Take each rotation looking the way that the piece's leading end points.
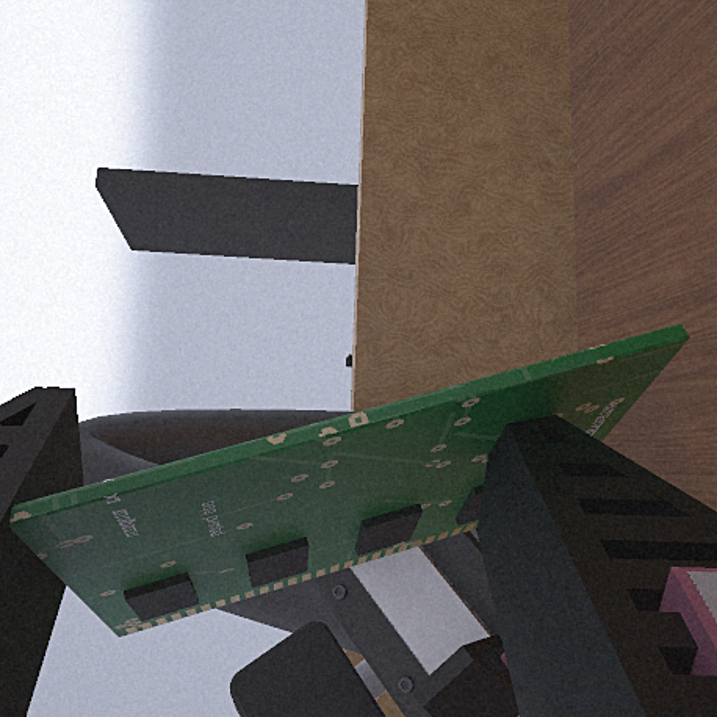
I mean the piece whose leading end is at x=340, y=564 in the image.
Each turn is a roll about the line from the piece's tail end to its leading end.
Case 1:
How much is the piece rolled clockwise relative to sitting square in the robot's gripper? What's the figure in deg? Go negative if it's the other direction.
-18
